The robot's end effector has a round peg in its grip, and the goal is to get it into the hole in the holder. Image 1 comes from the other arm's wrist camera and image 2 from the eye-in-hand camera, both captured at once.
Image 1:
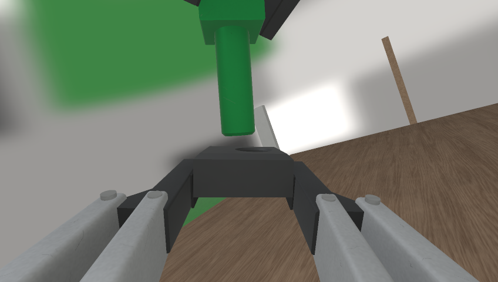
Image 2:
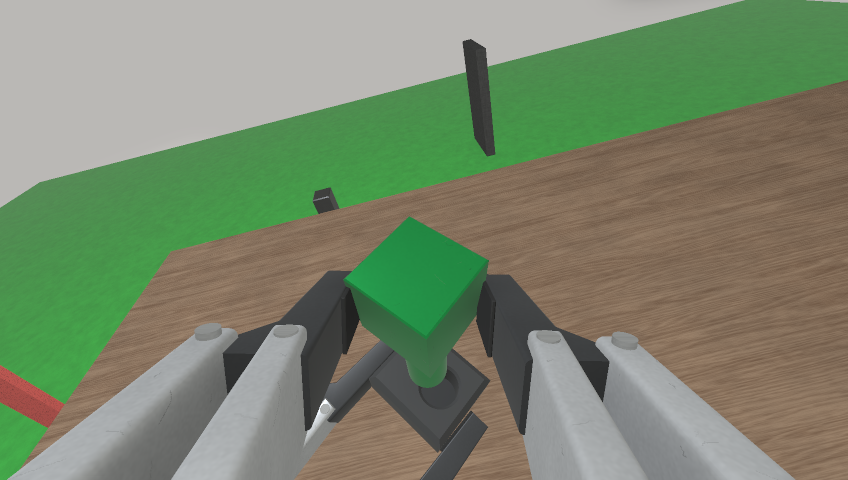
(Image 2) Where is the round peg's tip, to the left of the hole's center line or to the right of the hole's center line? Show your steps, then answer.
Tip at [427, 368], hole at [439, 385]
Gap along the axis ≈ 7.6 mm
Pushed straight in, it lands at [427, 373]
Its miss has a component of 12.7 px to the left
Scale that way ≈ 2.11 px/mm
Offset = 12.7 / 2.11 = 6.0 mm
Answer: Left
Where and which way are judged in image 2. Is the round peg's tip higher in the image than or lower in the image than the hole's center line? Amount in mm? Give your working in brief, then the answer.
Tip at [427, 368], hole at [439, 385]
Gap along the axis ≈ 7.6 mm
Pushed straight in, it lands at [427, 373]
Its miss has a component of 12.5 px toward the top of the picture
Scale that way ≈ 2.19 px/mm
Offset = 12.5 / 2.19 = 5.7 mm
Answer: 5.7 mm higher
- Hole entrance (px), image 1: [253, 149]
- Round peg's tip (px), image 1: [238, 135]
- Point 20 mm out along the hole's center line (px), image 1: [254, 111]
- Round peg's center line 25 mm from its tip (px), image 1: [235, 87]
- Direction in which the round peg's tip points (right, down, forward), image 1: [0.06, 0.99, 0.08]
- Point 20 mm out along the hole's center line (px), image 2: [442, 374]
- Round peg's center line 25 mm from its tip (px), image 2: [425, 348]
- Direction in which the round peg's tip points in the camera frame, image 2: [0.04, 0.62, 0.78]
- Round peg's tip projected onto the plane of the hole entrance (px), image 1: [238, 149]
